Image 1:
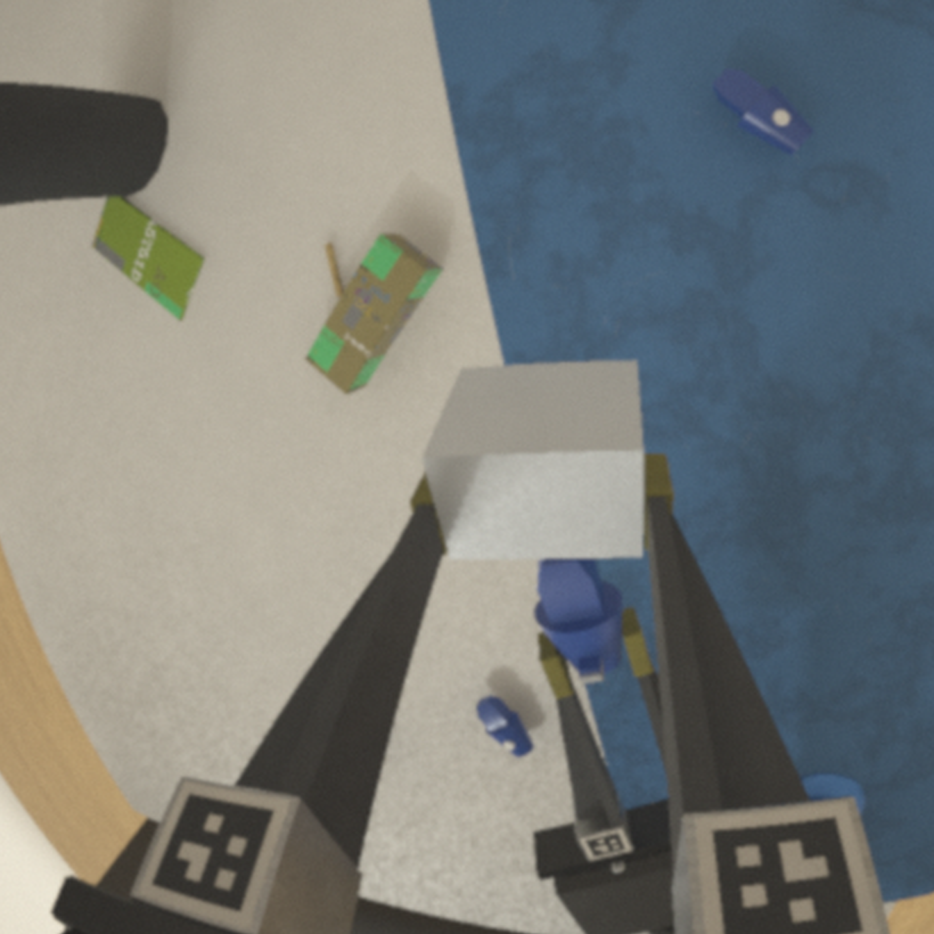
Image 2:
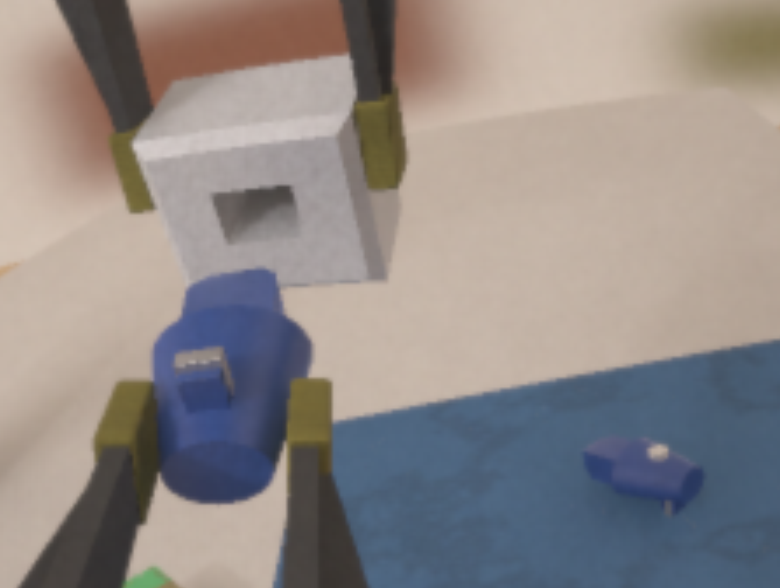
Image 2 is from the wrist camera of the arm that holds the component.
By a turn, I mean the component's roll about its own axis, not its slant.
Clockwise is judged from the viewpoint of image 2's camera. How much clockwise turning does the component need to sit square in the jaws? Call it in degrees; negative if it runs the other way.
+9

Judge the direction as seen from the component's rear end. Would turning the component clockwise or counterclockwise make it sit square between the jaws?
Clockwise

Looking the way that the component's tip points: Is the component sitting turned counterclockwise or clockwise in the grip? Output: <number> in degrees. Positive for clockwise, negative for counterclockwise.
-9

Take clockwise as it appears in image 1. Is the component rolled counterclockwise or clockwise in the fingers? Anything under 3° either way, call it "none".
Clockwise
